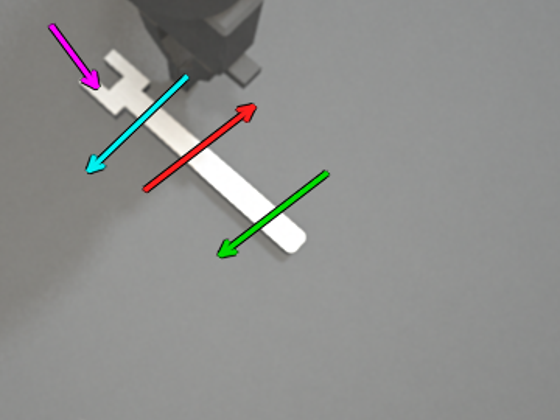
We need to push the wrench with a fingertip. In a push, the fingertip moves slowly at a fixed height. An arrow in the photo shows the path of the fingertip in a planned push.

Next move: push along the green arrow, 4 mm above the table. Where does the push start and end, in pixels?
From [325, 173] to [221, 254]

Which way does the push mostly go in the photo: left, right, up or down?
left

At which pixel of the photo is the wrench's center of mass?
[184, 146]

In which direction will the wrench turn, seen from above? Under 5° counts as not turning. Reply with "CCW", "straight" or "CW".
CW
